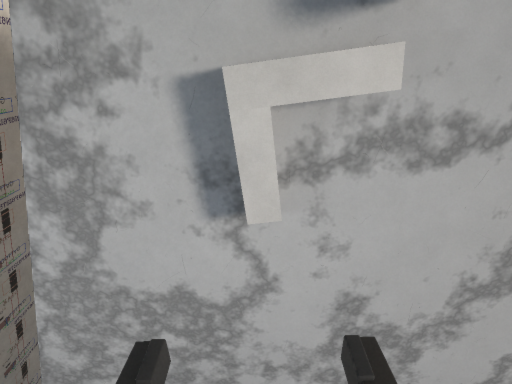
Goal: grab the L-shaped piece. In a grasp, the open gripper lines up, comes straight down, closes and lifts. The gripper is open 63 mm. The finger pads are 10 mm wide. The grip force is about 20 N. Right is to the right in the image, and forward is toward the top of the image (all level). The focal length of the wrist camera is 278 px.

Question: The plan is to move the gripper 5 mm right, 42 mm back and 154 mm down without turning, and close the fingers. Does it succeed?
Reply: No.

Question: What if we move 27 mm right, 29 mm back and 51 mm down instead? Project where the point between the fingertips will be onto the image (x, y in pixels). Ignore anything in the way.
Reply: (301, 298)

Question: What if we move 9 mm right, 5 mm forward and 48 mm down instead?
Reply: (272, 254)

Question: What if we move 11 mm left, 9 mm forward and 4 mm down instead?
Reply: (224, 322)
